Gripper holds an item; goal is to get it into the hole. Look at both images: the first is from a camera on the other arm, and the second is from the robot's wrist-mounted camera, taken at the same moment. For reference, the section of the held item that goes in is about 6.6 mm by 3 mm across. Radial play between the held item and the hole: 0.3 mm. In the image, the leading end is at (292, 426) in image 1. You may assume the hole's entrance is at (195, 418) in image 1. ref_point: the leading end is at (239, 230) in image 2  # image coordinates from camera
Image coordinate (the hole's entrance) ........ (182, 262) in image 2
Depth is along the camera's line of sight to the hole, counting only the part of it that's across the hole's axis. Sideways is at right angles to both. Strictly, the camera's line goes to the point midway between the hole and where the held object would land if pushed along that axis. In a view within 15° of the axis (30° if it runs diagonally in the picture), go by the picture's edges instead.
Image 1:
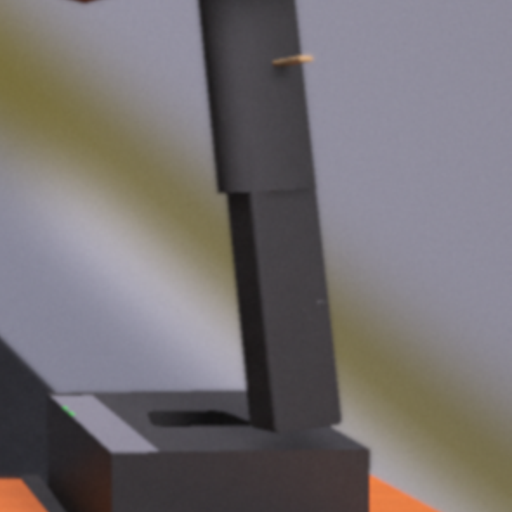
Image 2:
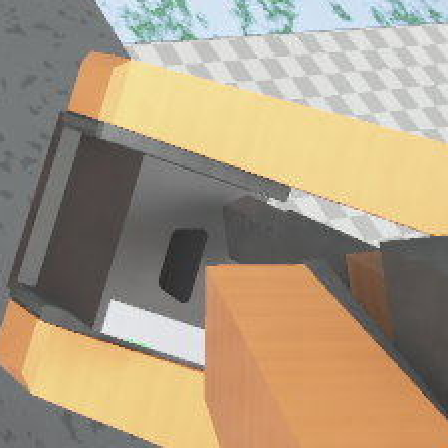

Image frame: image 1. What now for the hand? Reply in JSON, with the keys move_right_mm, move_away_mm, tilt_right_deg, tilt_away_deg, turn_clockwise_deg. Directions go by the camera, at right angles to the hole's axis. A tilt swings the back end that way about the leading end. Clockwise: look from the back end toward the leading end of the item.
{"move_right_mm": -6.2, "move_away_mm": 1.9, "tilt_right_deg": 6, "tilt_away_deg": -9, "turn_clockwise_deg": 24}
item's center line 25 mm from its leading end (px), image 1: (254, 75)
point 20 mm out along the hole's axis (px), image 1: (196, 150)
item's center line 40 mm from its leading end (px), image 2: (410, 324)
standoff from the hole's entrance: 0.8 mm
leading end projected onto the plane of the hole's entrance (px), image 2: (235, 228)
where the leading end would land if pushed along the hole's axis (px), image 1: (292, 437)
